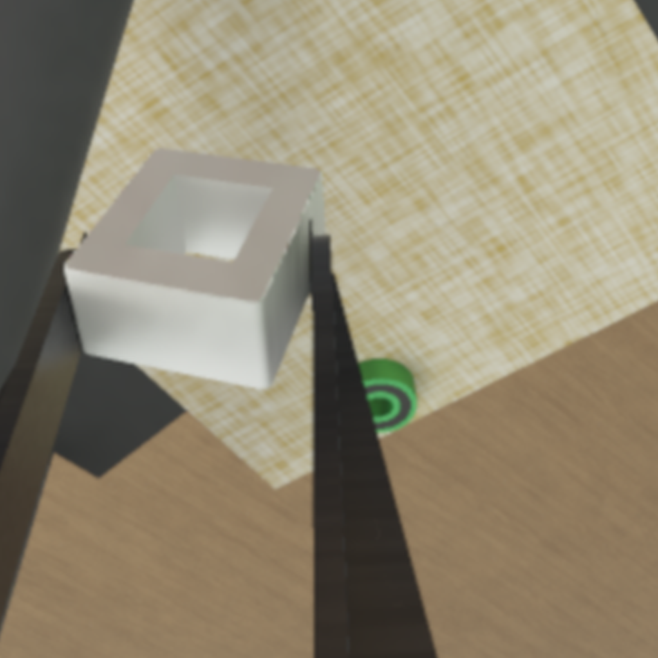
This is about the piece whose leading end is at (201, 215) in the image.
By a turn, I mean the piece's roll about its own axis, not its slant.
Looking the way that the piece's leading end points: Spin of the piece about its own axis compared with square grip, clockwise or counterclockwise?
Counterclockwise
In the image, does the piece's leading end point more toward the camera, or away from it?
Toward
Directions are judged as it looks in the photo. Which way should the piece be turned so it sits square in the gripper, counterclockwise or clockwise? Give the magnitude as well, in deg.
Counterclockwise, 17°
